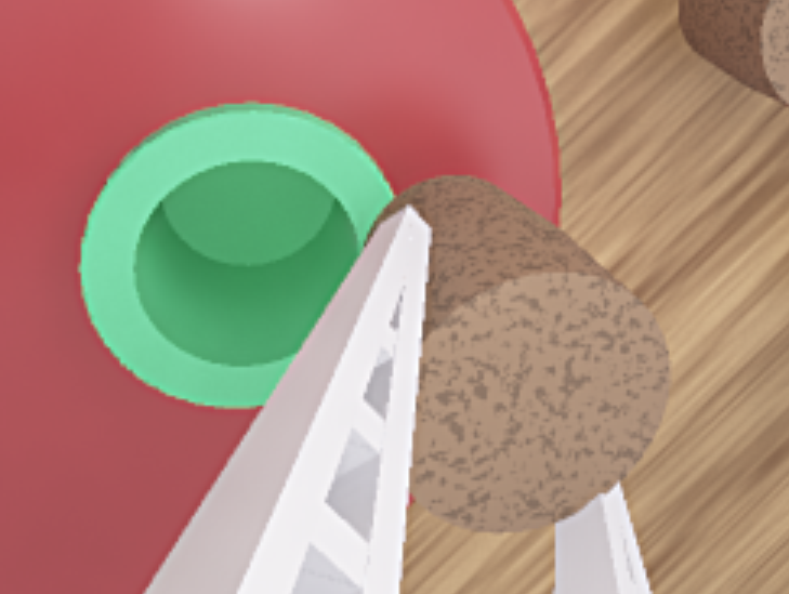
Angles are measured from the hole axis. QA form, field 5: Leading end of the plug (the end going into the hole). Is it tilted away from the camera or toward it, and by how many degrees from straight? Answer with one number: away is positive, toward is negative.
-4°
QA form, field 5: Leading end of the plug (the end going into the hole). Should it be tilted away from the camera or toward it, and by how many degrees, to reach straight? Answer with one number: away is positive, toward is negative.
4°
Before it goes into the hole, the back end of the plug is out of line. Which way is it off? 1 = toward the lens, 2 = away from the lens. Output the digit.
2
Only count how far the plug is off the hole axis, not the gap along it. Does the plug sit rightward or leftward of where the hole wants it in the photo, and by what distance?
Rightward, 26.7 mm
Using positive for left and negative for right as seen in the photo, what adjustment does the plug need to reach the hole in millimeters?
+26.7 mm
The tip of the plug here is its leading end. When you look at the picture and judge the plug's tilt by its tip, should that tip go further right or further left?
The tip should go further right.
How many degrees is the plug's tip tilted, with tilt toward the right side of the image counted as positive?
-2°
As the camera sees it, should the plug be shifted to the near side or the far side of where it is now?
the near side
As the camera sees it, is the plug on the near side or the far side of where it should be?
the far side
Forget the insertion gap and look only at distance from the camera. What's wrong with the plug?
Too far from the camera.
